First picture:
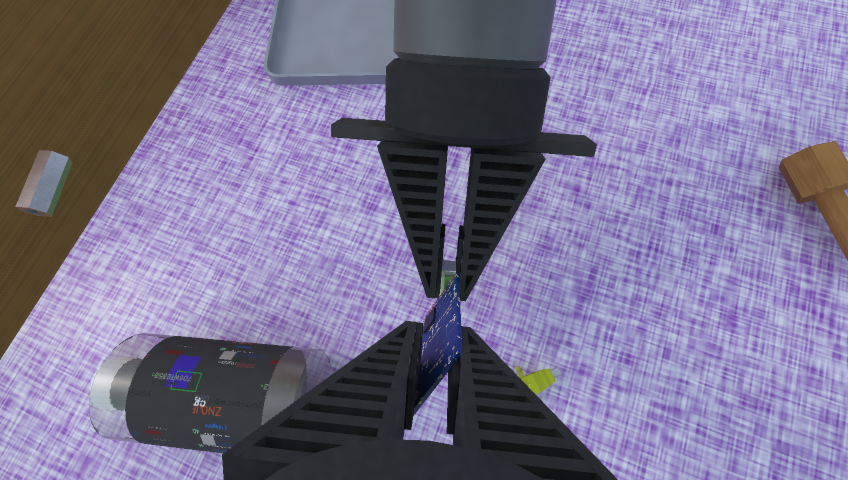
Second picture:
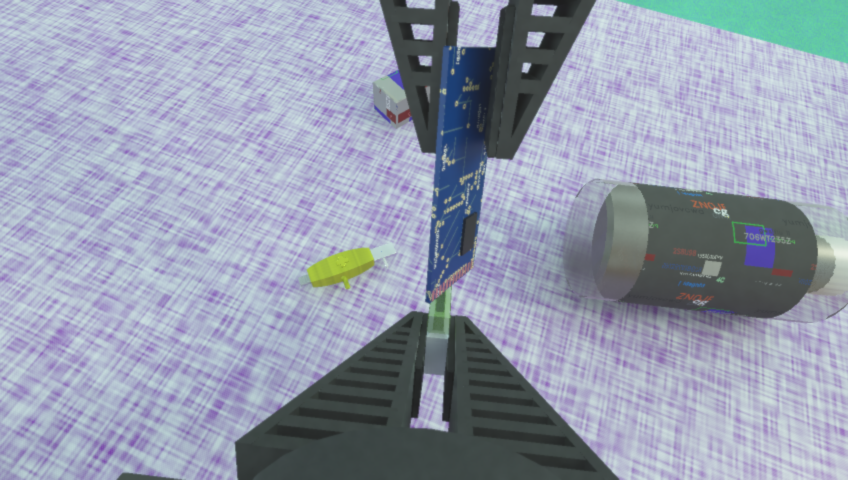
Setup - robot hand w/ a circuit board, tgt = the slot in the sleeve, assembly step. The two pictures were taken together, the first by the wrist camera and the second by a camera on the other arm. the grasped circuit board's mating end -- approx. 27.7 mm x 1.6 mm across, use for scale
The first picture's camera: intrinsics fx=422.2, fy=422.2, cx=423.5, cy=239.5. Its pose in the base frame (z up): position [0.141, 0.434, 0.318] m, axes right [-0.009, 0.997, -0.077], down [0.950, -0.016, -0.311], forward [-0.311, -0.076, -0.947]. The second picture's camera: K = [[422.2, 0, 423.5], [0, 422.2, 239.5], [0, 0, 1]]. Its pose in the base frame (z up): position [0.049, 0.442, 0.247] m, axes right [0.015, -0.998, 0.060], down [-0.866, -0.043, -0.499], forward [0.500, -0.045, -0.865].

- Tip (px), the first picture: (441, 296)
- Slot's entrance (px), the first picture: (445, 308)
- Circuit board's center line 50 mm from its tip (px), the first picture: (436, 352)
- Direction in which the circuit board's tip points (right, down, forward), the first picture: [0.07, -0.26, 0.96]
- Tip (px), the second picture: (450, 284)
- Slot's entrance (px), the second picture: (441, 287)
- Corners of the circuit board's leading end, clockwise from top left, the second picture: (424, 302), (469, 266), (473, 268), (429, 304)
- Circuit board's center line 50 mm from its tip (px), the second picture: (467, 127)
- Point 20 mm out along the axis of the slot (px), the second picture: (446, 236)
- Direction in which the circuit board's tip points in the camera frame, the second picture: [-0.06, 0.89, 0.45]
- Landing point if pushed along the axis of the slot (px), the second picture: (448, 303)
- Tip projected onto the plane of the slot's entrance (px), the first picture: (441, 290)
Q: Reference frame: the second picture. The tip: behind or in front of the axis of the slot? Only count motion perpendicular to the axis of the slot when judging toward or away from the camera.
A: In front
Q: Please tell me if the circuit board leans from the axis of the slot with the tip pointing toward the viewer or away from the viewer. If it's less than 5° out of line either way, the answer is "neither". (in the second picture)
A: neither
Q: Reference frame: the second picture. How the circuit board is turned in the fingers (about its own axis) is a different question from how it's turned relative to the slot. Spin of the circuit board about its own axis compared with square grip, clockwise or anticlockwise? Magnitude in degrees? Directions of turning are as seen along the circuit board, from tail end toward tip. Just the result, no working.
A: Clockwise, 29°
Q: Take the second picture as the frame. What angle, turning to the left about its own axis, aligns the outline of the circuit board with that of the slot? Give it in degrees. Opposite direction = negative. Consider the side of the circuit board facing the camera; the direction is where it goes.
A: -29
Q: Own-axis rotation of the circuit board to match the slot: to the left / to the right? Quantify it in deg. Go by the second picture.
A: Right, 29°
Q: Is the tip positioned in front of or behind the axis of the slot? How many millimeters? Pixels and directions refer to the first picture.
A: In front, 9.2 mm
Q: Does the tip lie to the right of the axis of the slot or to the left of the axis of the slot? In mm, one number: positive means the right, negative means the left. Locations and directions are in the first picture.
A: -2.6
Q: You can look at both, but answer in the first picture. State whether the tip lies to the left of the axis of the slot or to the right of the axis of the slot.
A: Left
